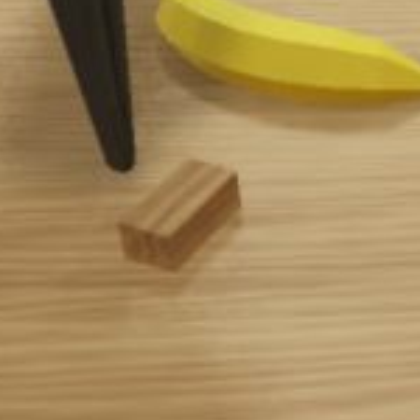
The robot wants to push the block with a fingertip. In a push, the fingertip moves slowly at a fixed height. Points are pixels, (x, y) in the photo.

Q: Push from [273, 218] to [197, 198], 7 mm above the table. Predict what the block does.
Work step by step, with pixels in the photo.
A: In the photo, it goes mostly left.
The center of mass is at [181, 213].
The push's line passes above the center of mass.
Pushing left, above the center of mass, turns it counterclockwise.
Answer: It slides, and turns counterclockwise by about 35° (seen from above).
